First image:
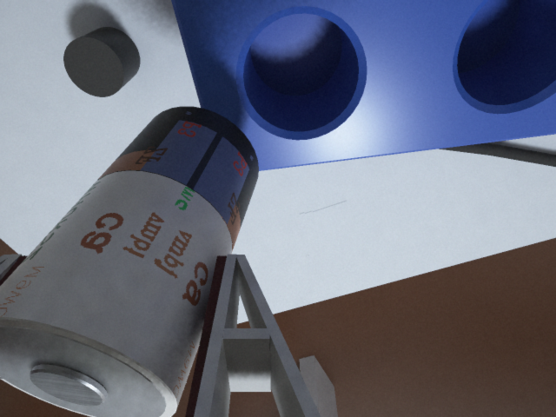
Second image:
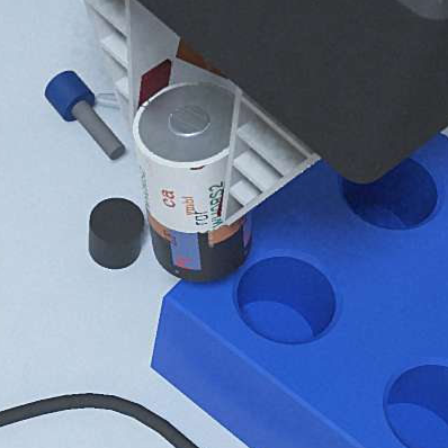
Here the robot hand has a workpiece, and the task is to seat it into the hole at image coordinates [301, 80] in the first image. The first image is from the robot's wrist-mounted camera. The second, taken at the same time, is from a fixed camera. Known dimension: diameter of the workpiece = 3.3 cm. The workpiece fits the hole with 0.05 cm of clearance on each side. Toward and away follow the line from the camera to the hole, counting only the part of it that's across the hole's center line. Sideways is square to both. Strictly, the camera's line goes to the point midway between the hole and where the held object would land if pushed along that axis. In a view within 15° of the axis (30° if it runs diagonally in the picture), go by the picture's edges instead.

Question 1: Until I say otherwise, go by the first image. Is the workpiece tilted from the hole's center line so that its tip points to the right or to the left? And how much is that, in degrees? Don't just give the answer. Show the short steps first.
Tip at [201, 161]
50 mm back along its center line: [108, 318]
If it were straight, that would be at [149, 306]
The difference has a component of 44.8 px to the left
At about 6.05 px/mm, that's 44.8 / 6.05 = 7.4 mm
Its back end leans asin(7.4 / 50) = 9° that way, so its tip points to the right
Answer: Right, 9°
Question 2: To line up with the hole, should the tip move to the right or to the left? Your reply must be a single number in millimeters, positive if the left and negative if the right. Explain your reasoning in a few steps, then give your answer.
Tip at [201, 161], hole at [301, 80]
Gap along the axis ≈ 17.9 mm
Pushed straight in, it lands at [210, 134]
Its miss has a component of 81.6 px to the left
Scale that way ≈ 3.31 px/mm
Offset = 81.6 / 3.31 = 24.7 mm
Answer: -24.7
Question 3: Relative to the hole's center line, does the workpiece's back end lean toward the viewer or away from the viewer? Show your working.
Tip at [201, 161]
50 mm back along its center line: [108, 318]
If it were straight, that would be at [149, 306]
The difference has a component of 20.8 px away from the viewer
At about 3.7 px/mm, that's 20.8 / 3.7 = 5.6 mm
Its back end leans asin(5.6 / 50) = 6° that way, so its tip points toward the viewer
Answer: Away
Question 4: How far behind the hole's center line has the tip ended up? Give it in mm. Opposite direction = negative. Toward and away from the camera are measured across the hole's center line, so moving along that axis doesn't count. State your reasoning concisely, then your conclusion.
The first image: tip at [201, 161], hole at [301, 80]
The second image: tip at [201, 241], hole at [287, 295]
Let g be the gap along the axis, d the offset away from the first image's camera, and s the offset to the right in the first image
s ≈ -24.7 mm
In the first image it looks 15.5 mm out along the axis: 0.29 g + 0.89 d + 0.36 s = 15.5
In the second image it looks 6.7 mm out along the axis: 0.5 g - 0.69 d - 0.51 s = 6.7
Solving: g = 18.0 mm, d = 21.6 mm
Answer: 21.6
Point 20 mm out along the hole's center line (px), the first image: [305, 104]
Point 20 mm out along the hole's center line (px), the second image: [298, 267]
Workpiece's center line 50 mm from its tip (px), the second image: [191, 146]
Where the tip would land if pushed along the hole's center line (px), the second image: [195, 267]
